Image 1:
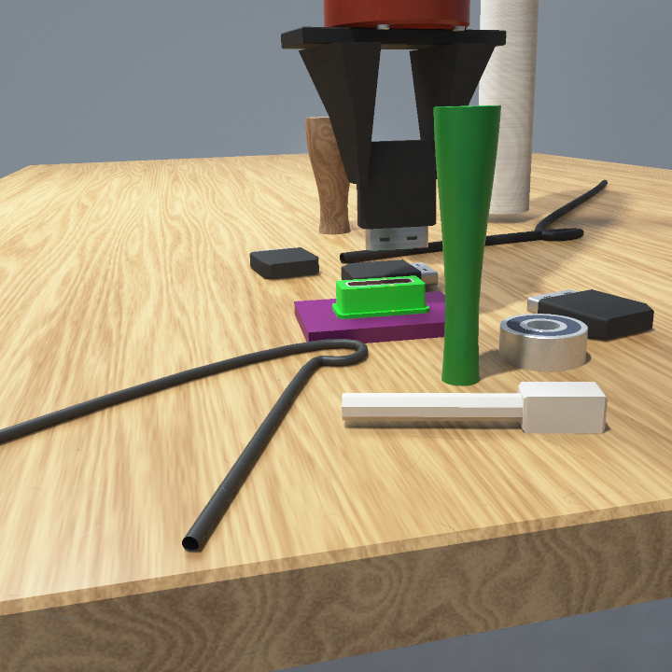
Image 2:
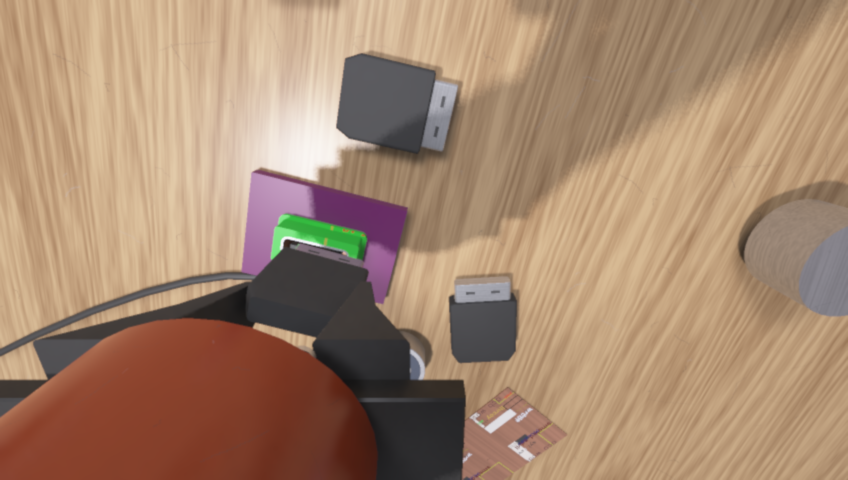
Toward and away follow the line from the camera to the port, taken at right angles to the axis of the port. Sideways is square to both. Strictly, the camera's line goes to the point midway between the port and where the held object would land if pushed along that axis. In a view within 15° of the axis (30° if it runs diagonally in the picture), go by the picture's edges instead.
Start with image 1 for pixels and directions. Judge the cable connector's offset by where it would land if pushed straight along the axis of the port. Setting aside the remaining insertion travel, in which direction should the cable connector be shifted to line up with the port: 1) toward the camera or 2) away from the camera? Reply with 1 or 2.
1

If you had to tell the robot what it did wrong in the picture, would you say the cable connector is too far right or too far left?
I'd say it's too far right.

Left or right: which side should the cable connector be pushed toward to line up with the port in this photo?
left

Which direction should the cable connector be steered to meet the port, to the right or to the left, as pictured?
It should be steered to the left.
